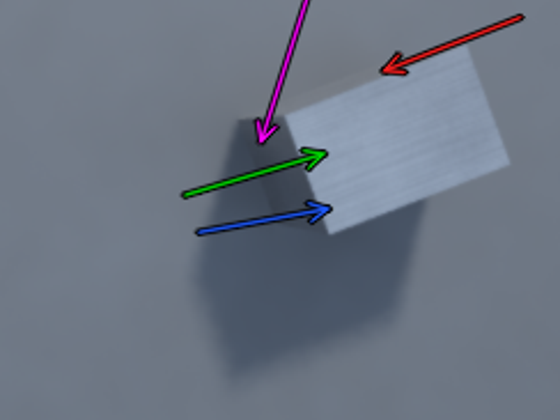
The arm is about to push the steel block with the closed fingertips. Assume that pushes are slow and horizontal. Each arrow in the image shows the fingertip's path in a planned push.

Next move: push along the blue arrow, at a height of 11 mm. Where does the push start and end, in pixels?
From (198, 232) to (327, 209)

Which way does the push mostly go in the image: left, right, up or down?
right

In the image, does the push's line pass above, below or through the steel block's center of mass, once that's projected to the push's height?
Below it

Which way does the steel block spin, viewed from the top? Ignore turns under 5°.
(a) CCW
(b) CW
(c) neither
a
